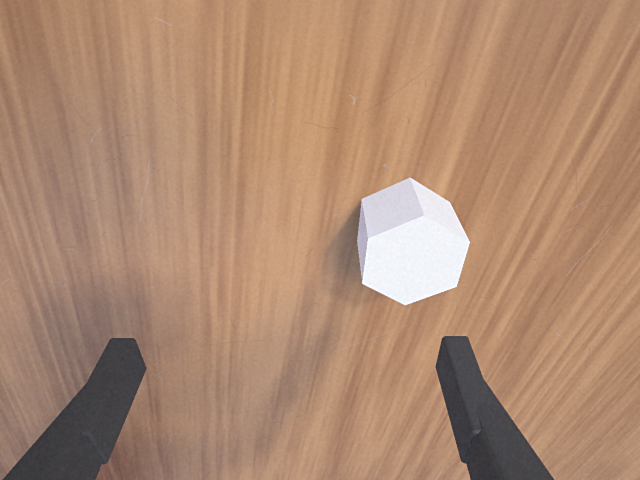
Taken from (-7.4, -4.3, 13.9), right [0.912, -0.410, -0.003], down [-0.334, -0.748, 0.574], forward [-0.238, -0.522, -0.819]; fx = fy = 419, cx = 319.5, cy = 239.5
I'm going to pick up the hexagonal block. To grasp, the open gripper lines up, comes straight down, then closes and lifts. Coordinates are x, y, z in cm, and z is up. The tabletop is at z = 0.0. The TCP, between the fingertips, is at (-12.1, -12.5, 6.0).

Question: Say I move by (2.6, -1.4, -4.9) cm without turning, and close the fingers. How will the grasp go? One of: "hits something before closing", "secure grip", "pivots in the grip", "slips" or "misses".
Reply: secure grip

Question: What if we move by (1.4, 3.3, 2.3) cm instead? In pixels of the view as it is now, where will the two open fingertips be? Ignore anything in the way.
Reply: (51, 325) and (491, 322)
